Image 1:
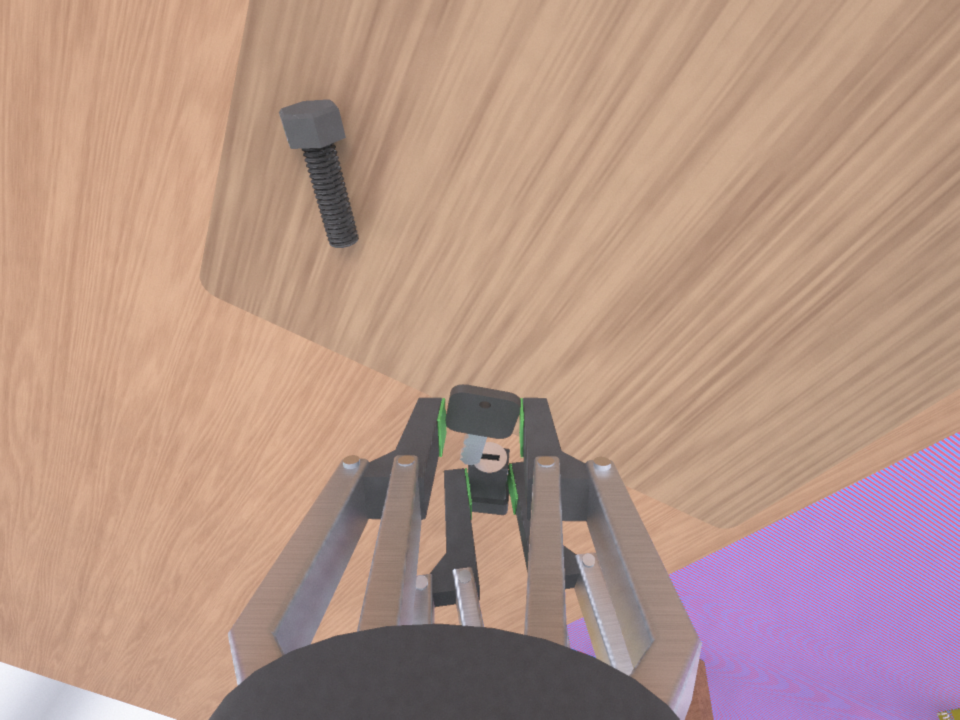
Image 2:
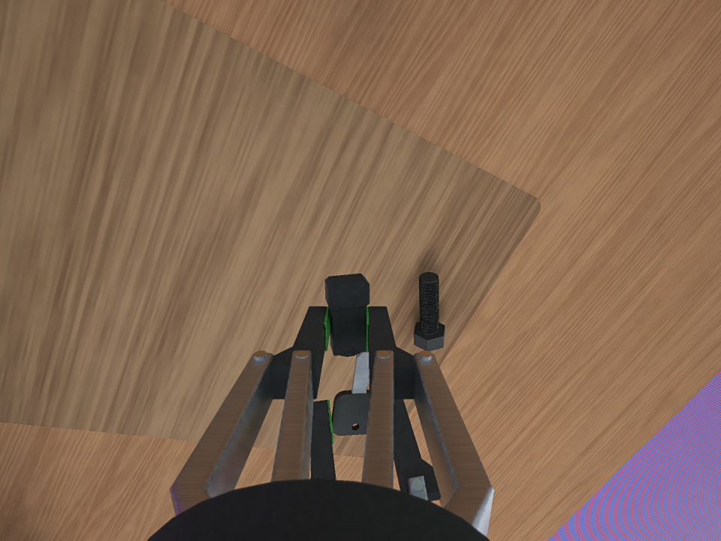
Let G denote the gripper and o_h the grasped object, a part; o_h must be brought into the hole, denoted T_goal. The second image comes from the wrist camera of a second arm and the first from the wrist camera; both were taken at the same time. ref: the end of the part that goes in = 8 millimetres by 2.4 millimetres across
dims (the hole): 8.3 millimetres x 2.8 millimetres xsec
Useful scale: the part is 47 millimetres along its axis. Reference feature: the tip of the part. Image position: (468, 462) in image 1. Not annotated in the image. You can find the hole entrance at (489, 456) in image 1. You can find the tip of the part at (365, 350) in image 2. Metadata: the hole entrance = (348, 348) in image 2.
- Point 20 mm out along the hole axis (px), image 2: (348, 383)
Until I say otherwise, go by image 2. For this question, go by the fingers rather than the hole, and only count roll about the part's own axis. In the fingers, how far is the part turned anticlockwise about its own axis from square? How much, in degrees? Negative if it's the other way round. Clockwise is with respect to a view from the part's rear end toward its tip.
-5
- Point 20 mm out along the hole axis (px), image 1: (490, 427)
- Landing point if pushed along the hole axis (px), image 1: (468, 462)
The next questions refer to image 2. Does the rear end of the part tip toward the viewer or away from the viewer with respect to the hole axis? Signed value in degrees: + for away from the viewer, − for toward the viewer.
-4
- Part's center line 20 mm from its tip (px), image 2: (360, 387)
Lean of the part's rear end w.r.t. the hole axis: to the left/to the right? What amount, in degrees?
8° left
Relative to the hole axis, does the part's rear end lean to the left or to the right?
Left
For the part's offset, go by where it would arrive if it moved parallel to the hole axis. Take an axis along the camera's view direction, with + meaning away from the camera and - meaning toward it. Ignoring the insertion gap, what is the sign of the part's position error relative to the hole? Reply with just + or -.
-
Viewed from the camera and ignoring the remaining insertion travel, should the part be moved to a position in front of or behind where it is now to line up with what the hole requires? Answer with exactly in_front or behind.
behind
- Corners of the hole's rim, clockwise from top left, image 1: (479, 452), (500, 455), (499, 461), (478, 458)
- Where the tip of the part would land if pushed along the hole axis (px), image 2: (365, 350)
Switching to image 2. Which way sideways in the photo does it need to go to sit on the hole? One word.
left
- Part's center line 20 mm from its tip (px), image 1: (476, 435)
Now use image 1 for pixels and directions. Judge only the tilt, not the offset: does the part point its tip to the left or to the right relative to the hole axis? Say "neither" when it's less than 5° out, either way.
Left
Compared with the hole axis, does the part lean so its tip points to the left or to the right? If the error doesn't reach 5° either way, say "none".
Left
